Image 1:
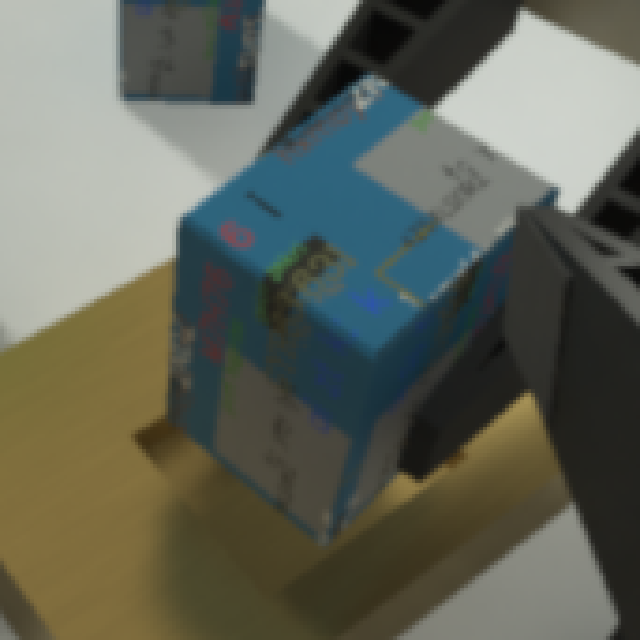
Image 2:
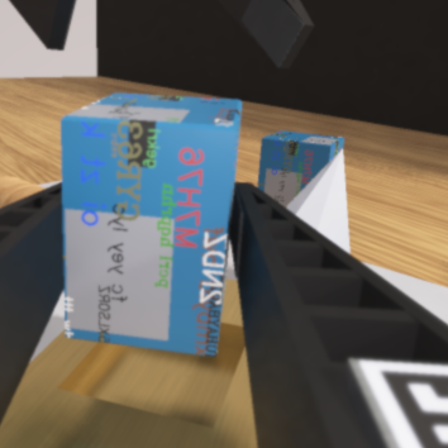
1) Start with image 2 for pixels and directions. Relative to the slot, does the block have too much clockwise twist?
No.
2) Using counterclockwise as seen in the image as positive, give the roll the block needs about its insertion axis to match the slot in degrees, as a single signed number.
-9.8
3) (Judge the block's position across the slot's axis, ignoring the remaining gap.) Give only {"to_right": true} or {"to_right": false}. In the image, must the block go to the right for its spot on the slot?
{"to_right": true}
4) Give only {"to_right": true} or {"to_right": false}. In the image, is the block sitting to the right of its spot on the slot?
{"to_right": false}
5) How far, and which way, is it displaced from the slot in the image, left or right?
3.2 mm left
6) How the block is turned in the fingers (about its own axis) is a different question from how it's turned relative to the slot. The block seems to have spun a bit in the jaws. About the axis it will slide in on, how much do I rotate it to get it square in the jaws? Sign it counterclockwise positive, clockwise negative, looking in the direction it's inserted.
5.5°
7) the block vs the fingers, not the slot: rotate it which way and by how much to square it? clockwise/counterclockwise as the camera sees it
counterclockwise, 5.5°
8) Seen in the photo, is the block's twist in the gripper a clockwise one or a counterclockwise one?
It's a clockwise twist.
